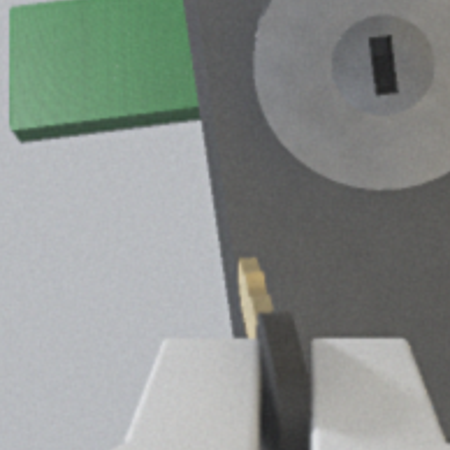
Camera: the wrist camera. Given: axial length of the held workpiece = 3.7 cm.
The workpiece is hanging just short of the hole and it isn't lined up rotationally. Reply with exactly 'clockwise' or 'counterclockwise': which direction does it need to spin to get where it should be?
counterclockwise

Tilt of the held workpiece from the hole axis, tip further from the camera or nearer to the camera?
Nearer

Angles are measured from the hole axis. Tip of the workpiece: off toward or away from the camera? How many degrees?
Toward, 10°

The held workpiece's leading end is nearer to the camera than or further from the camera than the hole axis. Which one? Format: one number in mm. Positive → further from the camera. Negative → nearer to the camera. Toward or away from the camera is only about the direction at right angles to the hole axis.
20.1
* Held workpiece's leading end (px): (247, 265)
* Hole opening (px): (383, 65)
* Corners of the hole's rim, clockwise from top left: (368, 37), (391, 34), (398, 93), (375, 96)
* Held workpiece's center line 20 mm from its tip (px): (271, 369)
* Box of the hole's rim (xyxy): [368, 34, 398, 96]
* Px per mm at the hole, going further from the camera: 8.0
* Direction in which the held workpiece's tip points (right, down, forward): [-0.15, -0.32, 0.94]
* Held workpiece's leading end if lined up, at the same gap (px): (389, 90)
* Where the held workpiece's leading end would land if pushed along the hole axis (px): (250, 230)
